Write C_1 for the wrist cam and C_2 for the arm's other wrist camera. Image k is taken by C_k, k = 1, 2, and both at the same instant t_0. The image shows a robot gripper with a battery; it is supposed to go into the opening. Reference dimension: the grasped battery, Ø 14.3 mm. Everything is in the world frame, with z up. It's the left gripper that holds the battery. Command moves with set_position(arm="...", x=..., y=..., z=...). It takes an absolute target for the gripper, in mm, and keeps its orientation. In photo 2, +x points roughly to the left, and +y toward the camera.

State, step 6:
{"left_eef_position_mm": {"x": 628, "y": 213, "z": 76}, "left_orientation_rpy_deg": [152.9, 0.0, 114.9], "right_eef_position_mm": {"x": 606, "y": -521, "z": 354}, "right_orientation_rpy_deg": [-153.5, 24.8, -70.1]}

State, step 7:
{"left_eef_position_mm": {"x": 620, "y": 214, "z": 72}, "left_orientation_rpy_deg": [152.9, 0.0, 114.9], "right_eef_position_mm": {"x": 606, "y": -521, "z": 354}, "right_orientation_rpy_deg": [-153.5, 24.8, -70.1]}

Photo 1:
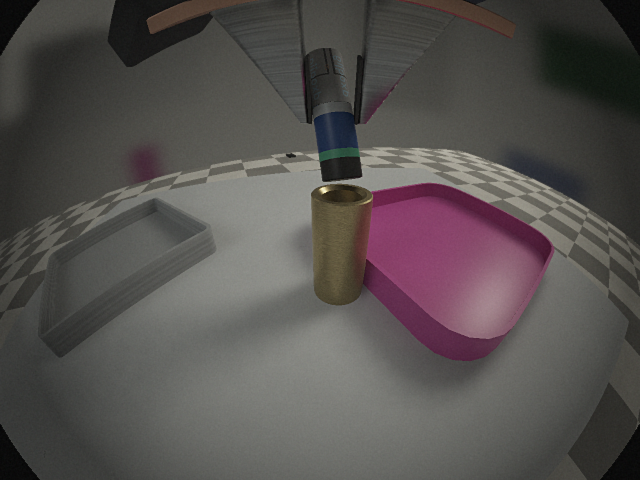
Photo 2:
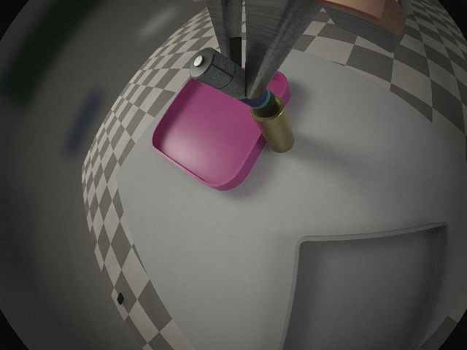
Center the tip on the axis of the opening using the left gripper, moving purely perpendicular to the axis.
set_position(arm="left", x=620, y=214, z=72)
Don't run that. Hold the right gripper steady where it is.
set_position(arm="right", x=606, y=-521, z=354)
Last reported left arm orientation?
[152.9, 0.0, 114.9]
